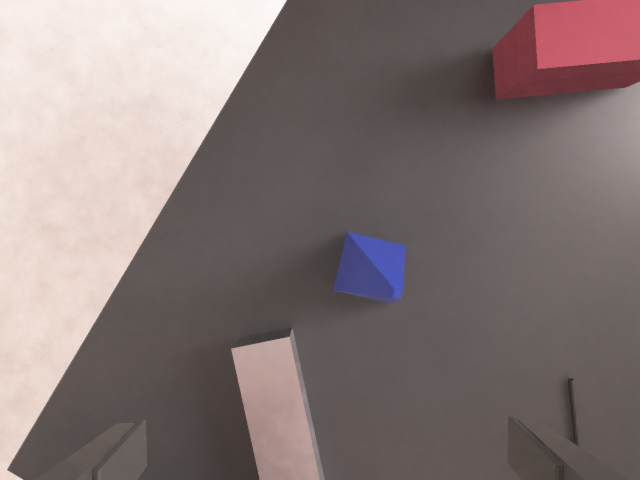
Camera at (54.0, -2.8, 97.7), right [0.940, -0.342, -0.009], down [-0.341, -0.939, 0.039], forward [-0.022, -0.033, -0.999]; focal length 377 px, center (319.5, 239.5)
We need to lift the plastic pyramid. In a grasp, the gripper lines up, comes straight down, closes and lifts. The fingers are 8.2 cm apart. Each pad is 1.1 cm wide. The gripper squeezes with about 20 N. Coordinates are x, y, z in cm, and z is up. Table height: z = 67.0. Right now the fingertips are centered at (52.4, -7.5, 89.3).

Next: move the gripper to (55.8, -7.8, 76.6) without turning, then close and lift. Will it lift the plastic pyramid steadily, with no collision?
Yes.
